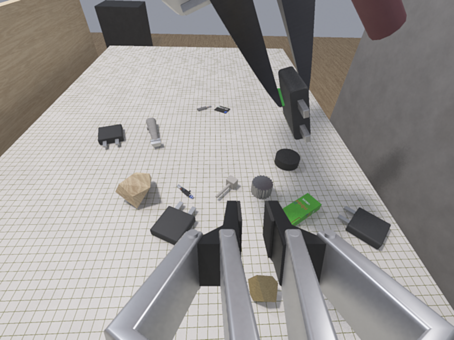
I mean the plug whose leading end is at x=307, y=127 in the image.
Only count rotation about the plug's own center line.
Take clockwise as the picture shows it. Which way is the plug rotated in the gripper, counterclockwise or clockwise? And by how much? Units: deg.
Clockwise, 5.7°
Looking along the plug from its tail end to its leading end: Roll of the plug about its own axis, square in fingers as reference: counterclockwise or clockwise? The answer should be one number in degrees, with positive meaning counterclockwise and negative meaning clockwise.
5.7
